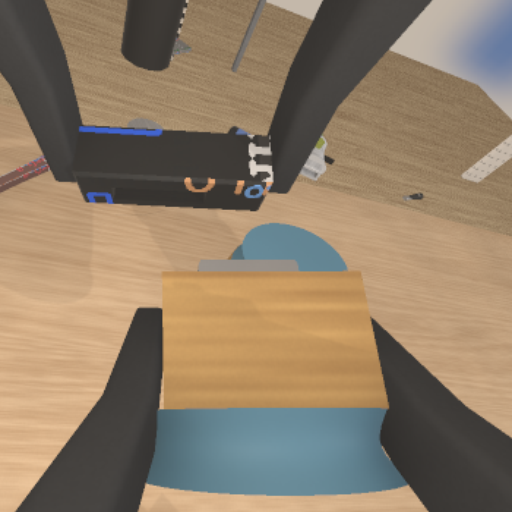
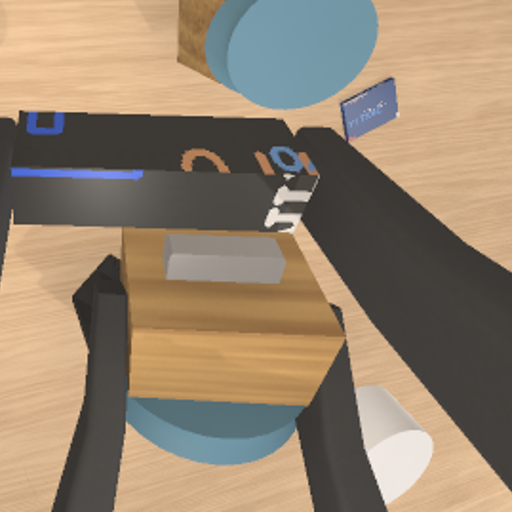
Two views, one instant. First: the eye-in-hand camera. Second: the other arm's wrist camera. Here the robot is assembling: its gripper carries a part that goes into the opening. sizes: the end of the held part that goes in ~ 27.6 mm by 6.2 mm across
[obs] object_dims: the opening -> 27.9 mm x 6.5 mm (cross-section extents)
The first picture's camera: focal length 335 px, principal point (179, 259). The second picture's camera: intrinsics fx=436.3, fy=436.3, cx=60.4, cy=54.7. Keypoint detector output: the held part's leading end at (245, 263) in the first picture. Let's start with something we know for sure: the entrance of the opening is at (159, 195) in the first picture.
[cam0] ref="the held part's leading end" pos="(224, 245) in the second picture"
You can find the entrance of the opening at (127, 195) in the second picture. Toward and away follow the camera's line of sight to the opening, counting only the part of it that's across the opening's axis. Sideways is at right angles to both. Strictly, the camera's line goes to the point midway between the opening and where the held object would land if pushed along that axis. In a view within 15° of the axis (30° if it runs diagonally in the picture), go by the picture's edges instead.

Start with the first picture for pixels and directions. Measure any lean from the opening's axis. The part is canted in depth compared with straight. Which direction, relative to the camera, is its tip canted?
Away from the camera
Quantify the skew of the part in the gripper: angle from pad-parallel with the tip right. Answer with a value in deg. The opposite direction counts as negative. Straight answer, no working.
-2
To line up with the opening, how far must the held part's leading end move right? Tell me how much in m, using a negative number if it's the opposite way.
-0.0257
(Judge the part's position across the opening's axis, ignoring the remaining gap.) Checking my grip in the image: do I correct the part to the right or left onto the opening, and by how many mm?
Left, 25.7 mm
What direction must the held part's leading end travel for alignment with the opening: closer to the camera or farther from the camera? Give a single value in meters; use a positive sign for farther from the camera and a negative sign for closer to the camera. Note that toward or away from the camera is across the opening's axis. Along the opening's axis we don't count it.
-0.0049
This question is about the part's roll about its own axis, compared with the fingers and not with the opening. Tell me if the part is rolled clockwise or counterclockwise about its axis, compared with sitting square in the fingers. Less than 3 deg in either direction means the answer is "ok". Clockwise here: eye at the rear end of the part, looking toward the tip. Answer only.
ok
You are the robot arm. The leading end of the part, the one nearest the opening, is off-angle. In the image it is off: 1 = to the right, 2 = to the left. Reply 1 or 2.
2
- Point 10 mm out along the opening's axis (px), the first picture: (157, 226)
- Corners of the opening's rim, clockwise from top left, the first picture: (110, 187), (206, 192), (204, 203), (114, 199)
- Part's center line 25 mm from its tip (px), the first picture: (254, 352)
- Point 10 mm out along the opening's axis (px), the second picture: (123, 225)
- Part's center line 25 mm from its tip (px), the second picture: (210, 310)
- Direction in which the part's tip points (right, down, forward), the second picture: [-0.01, -0.90, -0.44]
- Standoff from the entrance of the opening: 0.0194 m
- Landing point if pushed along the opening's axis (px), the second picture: (243, 190)
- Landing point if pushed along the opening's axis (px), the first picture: (243, 204)
